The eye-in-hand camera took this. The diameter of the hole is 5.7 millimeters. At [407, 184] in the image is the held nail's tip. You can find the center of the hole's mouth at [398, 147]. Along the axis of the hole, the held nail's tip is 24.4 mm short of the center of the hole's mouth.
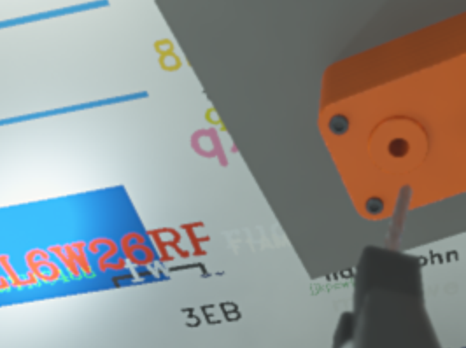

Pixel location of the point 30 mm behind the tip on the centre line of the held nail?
[393, 239]
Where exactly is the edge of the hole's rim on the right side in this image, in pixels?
[409, 146]
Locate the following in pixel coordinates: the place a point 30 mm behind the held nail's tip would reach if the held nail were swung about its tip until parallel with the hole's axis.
[416, 262]
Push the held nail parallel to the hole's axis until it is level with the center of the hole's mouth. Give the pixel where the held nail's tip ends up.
[402, 135]
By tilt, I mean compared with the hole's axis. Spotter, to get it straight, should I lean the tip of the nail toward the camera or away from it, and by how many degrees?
Toward the camera, 11°
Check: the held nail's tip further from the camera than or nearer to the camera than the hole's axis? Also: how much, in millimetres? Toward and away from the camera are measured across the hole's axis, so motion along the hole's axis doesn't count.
Nearer, 3.3 mm
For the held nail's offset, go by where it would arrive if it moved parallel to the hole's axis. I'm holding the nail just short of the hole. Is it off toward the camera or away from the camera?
It's off toward the camera.
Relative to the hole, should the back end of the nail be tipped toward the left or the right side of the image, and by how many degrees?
Toward the right side, 8 degrees
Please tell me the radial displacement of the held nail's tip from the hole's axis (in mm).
3.6 mm
